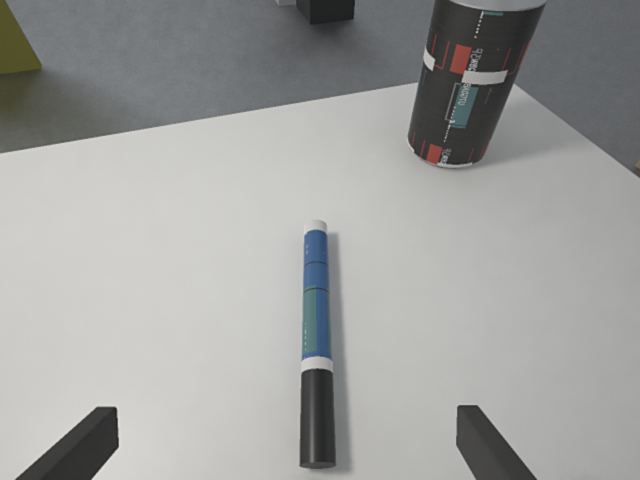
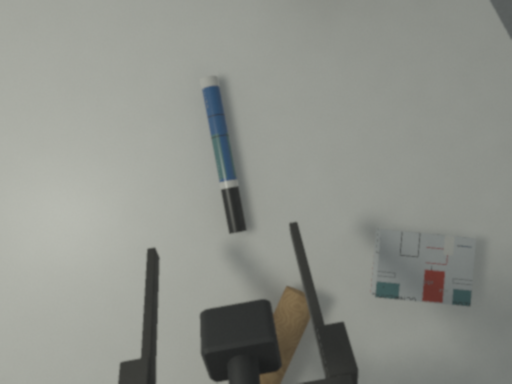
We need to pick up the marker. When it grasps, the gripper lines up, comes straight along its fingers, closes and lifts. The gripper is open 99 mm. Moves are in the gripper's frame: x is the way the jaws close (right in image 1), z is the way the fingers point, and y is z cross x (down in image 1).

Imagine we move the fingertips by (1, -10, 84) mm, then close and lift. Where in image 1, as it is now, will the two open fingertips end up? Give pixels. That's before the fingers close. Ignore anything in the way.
(207, 312) and (398, 311)

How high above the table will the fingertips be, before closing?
24 mm

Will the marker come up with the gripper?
No
